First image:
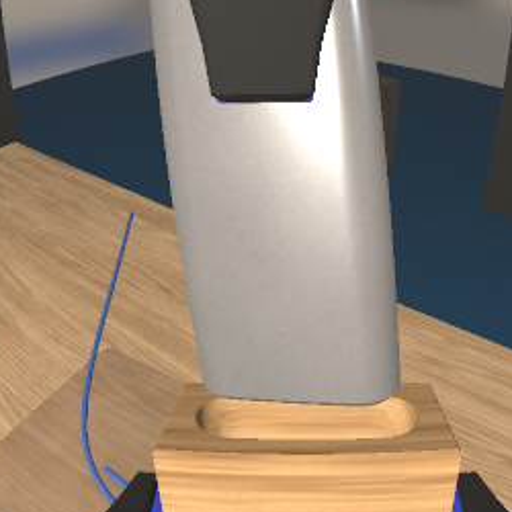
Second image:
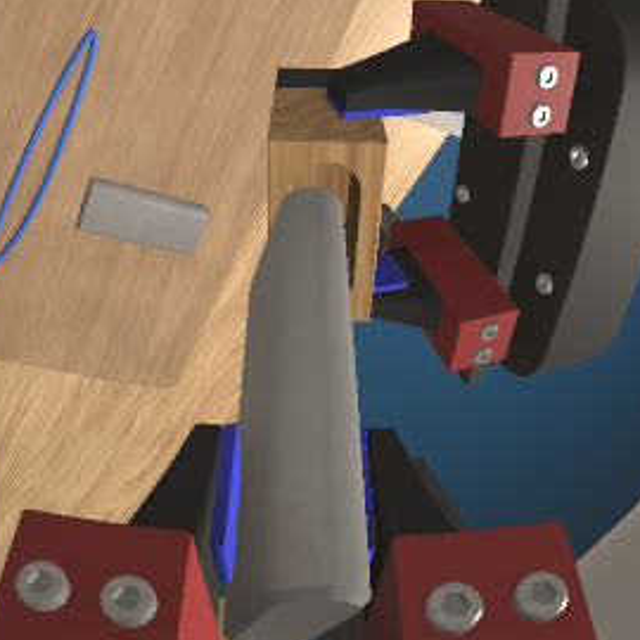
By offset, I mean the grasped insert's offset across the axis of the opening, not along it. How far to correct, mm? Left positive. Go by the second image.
-6.0 mm

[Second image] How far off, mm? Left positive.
6.0 mm

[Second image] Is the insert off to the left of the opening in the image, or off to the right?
It's off to the left.

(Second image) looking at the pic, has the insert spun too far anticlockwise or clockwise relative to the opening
clockwise

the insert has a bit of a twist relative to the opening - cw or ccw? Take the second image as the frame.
cw

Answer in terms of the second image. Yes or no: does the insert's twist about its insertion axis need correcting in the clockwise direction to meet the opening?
No

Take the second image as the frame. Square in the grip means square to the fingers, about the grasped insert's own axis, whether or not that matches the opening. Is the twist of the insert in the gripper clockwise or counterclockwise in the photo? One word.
clockwise

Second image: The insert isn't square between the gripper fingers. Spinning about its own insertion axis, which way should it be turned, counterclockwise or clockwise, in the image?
counterclockwise

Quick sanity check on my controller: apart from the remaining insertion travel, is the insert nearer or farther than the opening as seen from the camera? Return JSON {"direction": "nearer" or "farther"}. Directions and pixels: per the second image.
{"direction": "farther"}

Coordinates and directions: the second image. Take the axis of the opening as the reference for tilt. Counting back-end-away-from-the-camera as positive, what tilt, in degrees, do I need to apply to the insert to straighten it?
-6.1 degrees
